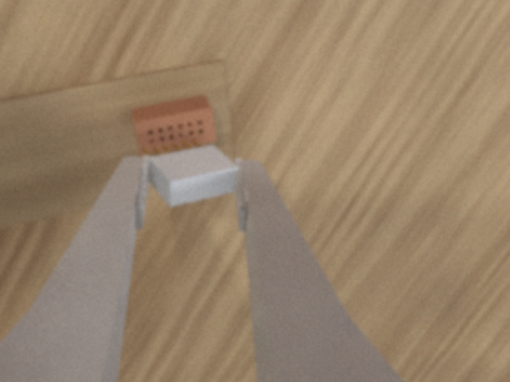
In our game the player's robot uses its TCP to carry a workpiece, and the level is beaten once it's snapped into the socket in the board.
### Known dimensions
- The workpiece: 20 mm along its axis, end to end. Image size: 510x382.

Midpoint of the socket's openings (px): (176, 132)
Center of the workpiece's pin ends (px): (168, 149)
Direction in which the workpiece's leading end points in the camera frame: [-0.45, -0.33, 0.83]
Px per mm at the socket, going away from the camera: 3.5
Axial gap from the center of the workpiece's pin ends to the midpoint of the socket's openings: 8.2 mm
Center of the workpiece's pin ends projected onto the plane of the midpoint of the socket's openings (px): (163, 134)

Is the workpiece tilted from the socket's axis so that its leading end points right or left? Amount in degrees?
15 degrees left

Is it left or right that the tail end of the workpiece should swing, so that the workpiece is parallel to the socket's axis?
Left

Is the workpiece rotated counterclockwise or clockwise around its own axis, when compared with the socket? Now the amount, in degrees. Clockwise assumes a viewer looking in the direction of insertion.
9 degrees clockwise
